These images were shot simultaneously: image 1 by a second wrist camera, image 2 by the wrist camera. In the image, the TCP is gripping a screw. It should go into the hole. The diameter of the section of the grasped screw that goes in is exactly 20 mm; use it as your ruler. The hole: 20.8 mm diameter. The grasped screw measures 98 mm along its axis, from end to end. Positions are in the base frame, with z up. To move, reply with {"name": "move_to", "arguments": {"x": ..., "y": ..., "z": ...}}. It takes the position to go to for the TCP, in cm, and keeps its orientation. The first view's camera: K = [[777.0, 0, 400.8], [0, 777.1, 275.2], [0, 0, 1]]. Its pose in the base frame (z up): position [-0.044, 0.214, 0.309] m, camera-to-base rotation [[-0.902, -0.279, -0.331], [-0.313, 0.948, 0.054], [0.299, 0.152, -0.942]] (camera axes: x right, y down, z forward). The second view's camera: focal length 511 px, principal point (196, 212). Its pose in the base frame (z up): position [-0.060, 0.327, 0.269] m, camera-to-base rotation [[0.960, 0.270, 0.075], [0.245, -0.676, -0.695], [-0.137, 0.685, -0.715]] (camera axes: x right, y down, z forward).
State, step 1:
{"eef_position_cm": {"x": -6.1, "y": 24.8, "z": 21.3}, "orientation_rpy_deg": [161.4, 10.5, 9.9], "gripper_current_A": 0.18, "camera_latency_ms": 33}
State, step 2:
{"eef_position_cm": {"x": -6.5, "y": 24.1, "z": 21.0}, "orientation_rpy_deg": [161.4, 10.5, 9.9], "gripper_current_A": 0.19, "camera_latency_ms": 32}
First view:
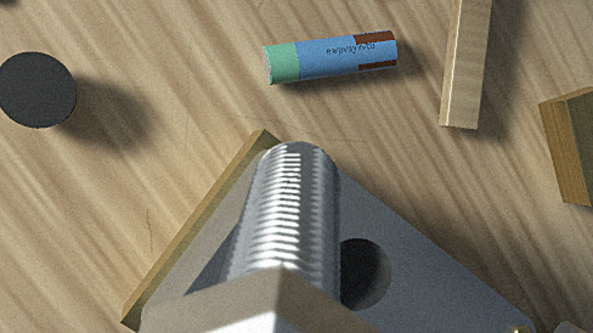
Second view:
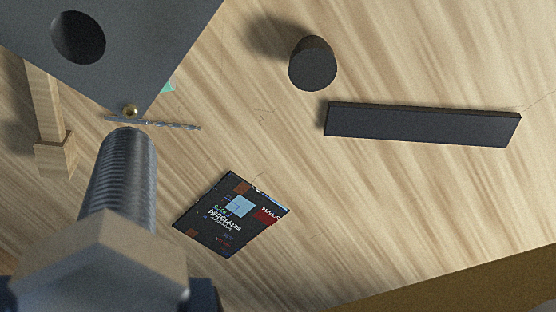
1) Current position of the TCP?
{"x": -6.5, "y": 24.1, "z": 21.0}

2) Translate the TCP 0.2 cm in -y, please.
{"name": "move_to", "arguments": {"x": -6.5, "y": 23.9, "z": 21.0}}

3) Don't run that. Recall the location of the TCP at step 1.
{"x": -6.1, "y": 24.8, "z": 21.3}
